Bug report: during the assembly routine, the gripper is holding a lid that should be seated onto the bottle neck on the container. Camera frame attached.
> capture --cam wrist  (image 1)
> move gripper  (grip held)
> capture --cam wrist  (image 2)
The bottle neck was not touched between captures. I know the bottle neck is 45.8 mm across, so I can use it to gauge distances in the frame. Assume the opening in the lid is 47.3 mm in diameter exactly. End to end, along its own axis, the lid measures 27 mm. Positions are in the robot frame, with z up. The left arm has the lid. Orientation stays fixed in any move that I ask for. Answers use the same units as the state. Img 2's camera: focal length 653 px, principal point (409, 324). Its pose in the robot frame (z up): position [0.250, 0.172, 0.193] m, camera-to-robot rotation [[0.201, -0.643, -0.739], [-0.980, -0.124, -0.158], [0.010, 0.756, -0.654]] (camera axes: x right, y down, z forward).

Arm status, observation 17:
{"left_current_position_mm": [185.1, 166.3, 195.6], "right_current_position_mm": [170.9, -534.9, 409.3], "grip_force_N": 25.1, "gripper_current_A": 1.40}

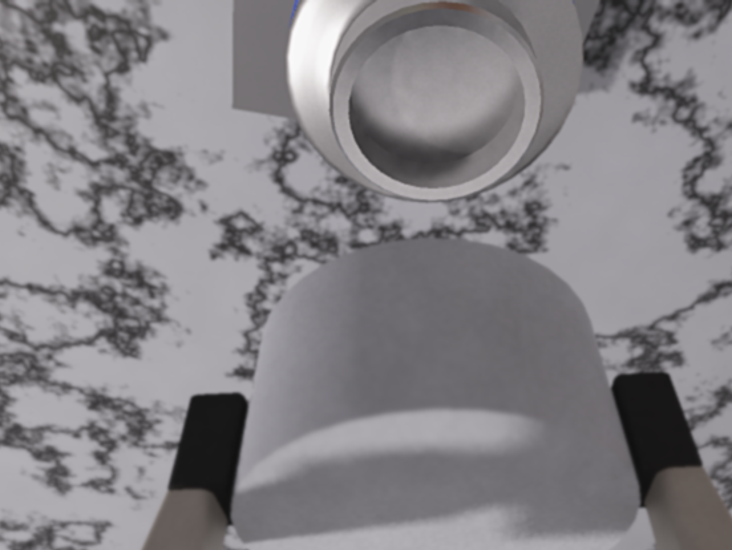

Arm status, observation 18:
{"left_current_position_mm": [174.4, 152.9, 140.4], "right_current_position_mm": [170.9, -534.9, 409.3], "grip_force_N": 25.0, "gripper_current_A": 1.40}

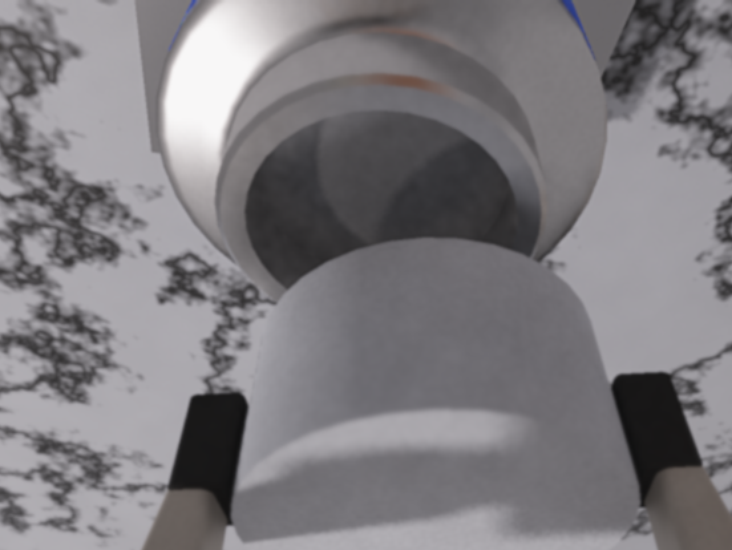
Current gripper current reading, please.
1.40 A

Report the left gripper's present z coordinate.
140.4
